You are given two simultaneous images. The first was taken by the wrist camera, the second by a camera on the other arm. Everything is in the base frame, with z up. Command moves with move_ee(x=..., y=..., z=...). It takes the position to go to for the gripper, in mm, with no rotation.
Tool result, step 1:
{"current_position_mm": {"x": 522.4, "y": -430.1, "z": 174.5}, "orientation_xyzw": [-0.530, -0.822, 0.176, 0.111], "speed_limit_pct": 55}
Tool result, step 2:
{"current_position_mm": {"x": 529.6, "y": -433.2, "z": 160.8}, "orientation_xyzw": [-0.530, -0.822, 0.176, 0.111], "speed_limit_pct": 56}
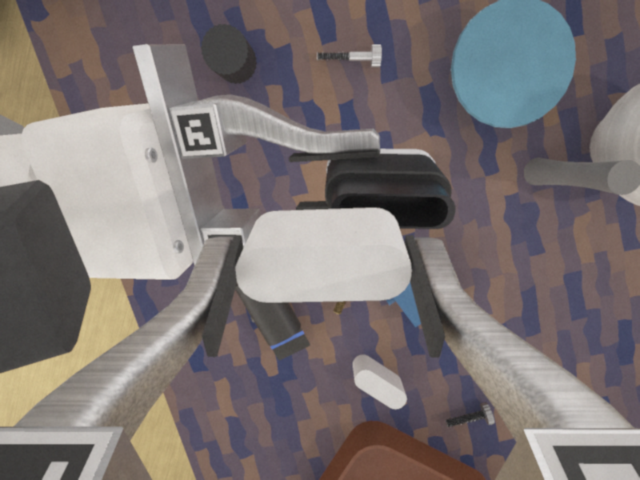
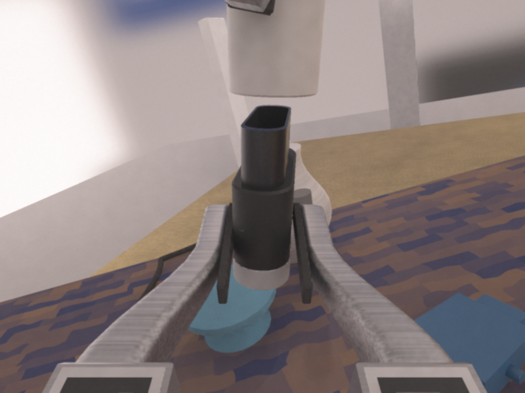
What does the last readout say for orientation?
[-0.530, -0.822, 0.176, 0.111]

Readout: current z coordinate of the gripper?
160.8 mm

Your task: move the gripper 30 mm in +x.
move_ee(x=559.6, y=-433.2, z=160.8)
